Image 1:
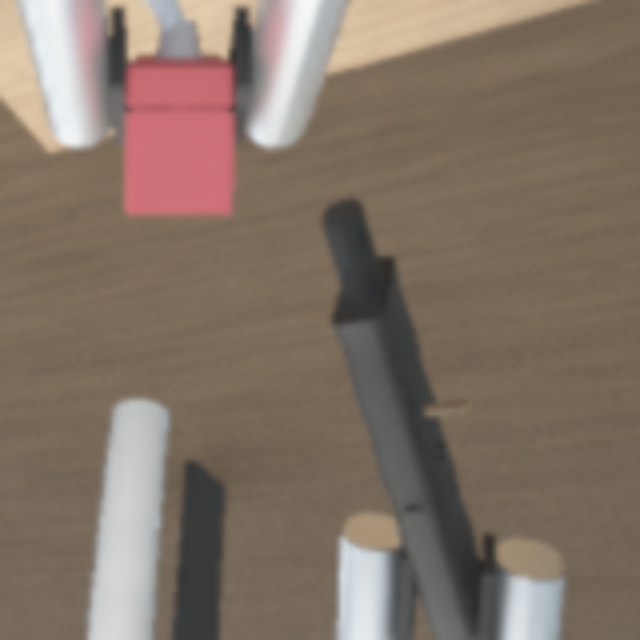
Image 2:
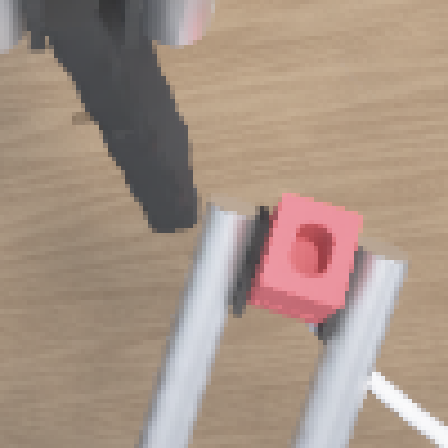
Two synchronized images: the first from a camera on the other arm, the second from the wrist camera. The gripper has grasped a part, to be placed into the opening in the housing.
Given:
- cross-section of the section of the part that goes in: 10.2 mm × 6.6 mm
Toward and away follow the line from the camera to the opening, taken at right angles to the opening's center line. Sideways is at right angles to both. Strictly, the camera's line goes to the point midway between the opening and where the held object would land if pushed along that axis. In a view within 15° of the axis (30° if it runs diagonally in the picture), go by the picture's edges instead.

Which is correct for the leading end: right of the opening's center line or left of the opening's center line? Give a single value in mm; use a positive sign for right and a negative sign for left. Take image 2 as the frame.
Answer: -26

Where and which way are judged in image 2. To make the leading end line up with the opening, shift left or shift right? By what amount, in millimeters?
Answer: Right, 26 mm

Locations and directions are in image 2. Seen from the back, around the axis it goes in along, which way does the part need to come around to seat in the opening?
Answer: Clockwise

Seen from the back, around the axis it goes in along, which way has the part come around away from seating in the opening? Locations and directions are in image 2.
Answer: Counterclockwise

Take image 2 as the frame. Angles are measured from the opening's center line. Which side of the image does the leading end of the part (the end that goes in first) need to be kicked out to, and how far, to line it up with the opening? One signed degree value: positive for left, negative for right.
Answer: 20°

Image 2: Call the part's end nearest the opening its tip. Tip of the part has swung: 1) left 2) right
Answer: 2

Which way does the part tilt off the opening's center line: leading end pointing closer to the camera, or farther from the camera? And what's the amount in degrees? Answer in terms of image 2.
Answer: Closer, 1 deg

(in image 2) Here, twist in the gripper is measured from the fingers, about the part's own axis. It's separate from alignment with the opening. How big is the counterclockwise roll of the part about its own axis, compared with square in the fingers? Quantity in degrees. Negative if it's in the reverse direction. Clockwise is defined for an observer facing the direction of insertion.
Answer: -2

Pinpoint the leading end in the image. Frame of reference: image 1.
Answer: (340, 210)

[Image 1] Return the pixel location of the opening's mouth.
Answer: (178, 201)

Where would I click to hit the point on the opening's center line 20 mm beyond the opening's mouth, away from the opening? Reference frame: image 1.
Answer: (178, 315)

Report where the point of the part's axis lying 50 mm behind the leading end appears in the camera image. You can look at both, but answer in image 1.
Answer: (415, 456)

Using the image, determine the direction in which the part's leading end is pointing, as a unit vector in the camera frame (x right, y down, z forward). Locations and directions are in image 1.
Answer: [-0.33, -0.90, -0.28]

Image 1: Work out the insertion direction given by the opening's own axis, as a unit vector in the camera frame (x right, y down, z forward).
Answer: [0.00, -0.98, -0.19]

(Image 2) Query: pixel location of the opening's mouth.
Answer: (312, 249)

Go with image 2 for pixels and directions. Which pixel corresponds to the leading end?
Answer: (184, 208)

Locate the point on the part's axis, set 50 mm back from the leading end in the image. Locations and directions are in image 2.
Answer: (124, 82)

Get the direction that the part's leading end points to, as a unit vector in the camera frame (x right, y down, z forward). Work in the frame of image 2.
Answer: [0.31, 0.52, 0.80]

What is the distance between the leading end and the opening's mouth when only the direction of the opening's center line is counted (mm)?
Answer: 2 mm

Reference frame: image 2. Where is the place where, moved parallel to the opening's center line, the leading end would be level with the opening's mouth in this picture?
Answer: (183, 210)

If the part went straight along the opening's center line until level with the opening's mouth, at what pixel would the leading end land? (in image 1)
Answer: (341, 201)
